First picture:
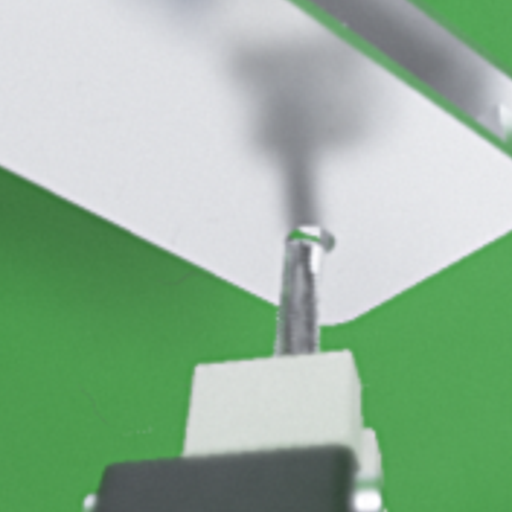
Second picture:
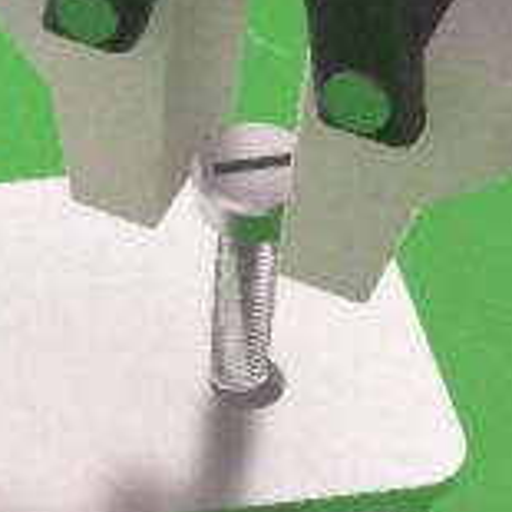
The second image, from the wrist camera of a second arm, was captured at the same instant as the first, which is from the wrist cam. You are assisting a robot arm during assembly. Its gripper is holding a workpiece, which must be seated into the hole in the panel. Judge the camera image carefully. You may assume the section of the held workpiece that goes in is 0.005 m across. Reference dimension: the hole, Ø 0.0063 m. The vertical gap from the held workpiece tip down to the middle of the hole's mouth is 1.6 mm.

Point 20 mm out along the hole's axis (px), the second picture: (270, 204)
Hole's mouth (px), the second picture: (247, 380)
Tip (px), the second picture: (237, 369)
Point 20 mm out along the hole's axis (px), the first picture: (311, 390)
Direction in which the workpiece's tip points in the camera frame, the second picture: [0.04, 0.66, 0.75]
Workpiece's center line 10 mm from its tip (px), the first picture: (298, 322)
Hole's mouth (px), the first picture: (309, 242)
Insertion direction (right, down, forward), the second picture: [0.01, 0.70, 0.71]
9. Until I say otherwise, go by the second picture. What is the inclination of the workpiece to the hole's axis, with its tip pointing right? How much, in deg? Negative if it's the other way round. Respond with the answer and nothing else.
1
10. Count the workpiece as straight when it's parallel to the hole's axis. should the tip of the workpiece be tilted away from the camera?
no
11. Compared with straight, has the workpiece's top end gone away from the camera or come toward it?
Toward
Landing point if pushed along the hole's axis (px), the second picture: (235, 382)
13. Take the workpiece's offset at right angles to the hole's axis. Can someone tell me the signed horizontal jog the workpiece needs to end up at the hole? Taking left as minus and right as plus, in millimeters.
+0.9 mm
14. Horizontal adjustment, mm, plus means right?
0.9 mm
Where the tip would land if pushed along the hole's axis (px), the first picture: (303, 239)
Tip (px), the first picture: (303, 250)
